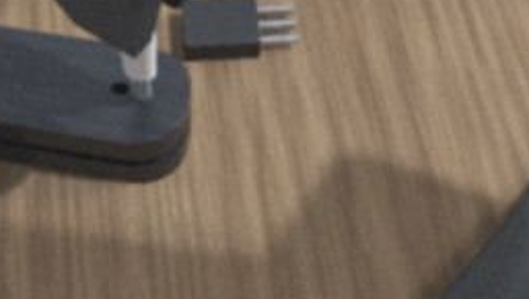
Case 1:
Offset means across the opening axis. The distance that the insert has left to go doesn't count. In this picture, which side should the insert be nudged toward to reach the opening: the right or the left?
It should be nudged toward the left.
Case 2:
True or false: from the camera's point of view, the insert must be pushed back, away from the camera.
True
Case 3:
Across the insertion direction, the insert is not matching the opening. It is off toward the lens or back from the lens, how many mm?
Toward the lens, 3 mm.
